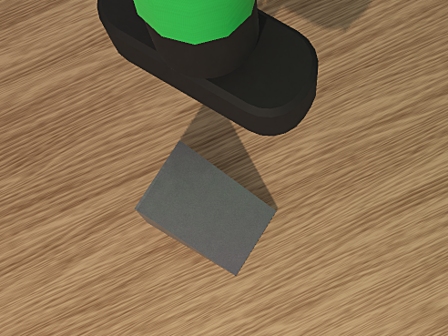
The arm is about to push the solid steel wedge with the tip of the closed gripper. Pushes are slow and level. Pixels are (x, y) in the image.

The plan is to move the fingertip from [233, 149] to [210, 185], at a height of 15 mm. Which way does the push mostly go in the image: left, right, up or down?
down

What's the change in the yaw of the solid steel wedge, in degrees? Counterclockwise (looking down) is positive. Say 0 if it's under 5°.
0
